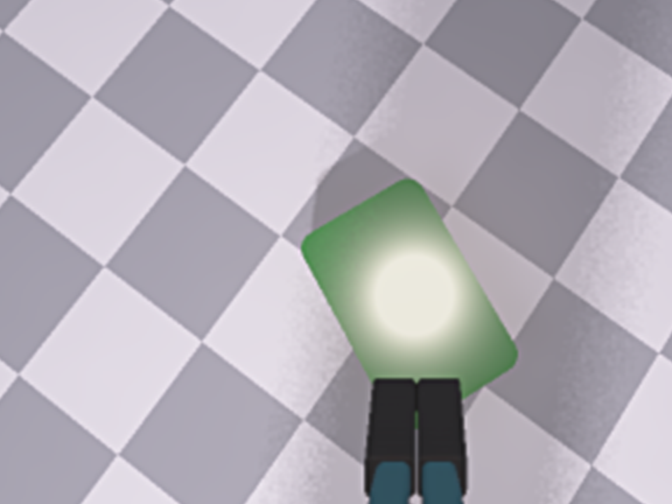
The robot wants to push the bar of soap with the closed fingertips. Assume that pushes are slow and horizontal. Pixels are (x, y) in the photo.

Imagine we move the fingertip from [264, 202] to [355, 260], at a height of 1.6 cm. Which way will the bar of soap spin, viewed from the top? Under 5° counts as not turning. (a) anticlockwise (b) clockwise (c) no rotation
c
